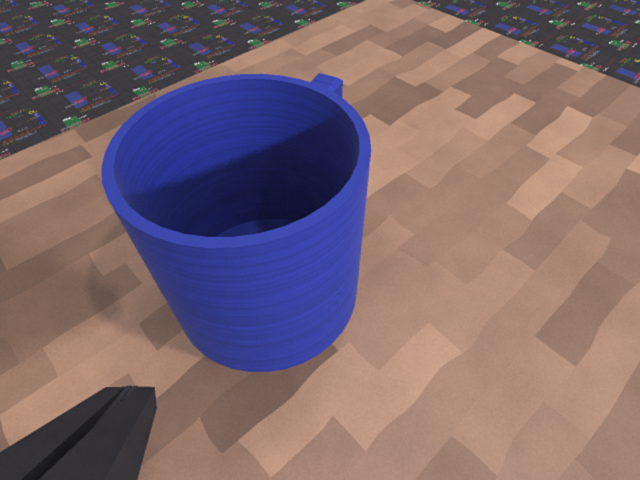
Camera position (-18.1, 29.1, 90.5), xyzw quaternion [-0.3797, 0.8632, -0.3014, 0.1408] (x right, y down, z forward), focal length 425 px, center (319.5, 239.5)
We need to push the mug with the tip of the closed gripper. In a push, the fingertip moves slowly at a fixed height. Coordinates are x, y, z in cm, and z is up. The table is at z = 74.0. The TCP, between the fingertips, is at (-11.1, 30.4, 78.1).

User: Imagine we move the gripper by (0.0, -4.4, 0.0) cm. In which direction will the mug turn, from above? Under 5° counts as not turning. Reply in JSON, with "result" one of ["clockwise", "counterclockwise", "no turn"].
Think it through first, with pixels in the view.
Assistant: The push goes from (133, 394) to (254, 304).
In the view, it goes mostly right.
The center of mass is at (265, 229). Projected to the push's height, it's at (263, 218).
The push's line passes below the center of mass.
Pushing right, below the center of mass, turns it counterclockwise.
Answer: {"result": "counterclockwise"}

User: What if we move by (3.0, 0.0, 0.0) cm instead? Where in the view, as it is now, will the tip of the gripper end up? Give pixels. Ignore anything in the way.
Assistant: (91, 326)

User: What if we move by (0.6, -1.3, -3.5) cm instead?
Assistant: (190, 390)
